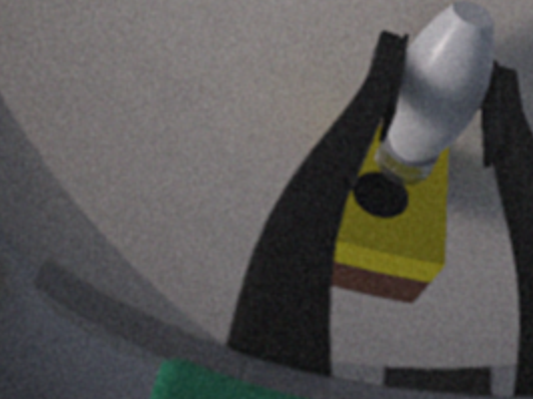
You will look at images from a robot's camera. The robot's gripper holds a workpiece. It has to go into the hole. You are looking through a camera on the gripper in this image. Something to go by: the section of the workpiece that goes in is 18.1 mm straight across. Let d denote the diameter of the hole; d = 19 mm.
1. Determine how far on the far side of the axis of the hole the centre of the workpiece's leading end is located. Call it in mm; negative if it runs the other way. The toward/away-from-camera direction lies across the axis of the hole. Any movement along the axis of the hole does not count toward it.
7
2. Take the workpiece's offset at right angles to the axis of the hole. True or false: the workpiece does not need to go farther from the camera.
True
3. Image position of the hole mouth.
(380, 194)
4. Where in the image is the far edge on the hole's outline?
(390, 174)
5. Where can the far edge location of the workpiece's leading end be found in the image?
(410, 146)
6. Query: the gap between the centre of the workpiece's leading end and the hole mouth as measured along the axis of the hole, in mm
11
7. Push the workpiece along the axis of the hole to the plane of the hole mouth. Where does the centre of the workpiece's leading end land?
(394, 182)
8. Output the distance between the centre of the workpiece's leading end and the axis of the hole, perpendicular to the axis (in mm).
7
